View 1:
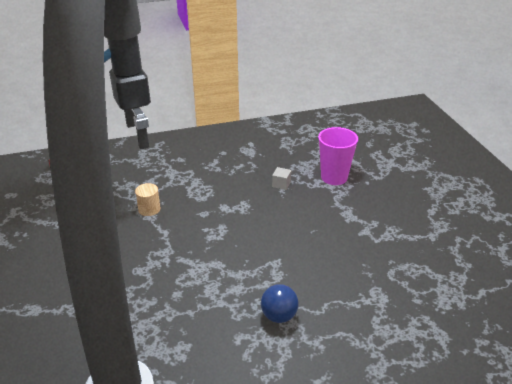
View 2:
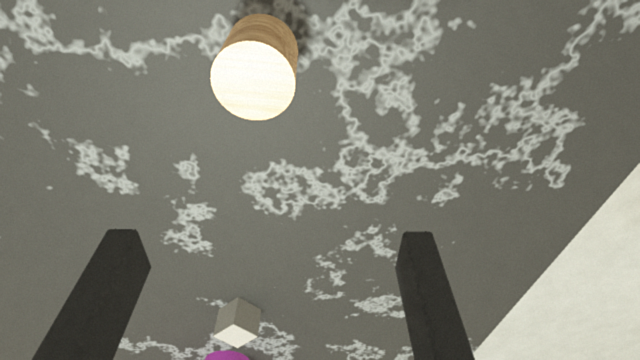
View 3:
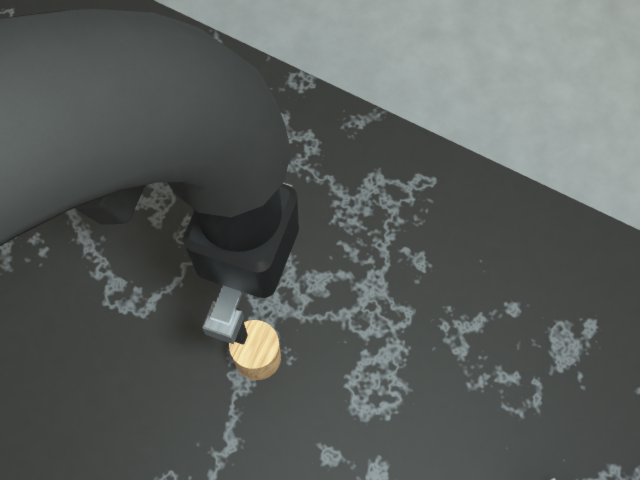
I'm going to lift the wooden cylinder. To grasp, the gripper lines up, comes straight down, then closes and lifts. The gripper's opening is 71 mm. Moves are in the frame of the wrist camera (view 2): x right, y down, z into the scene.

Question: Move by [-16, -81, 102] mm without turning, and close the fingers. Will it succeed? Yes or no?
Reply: Yes

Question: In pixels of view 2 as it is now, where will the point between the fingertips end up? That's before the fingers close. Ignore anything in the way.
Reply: [267, 67]

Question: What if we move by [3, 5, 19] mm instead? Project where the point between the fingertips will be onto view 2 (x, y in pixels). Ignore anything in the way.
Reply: [289, 250]

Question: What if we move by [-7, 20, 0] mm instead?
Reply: [249, 315]

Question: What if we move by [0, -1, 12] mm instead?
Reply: [278, 235]

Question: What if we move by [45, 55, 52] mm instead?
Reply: [395, 355]

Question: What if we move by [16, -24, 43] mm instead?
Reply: [327, 167]

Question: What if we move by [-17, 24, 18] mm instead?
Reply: [227, 309]

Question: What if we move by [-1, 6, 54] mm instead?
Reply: [286, 239]

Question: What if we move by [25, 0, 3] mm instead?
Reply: [361, 245]
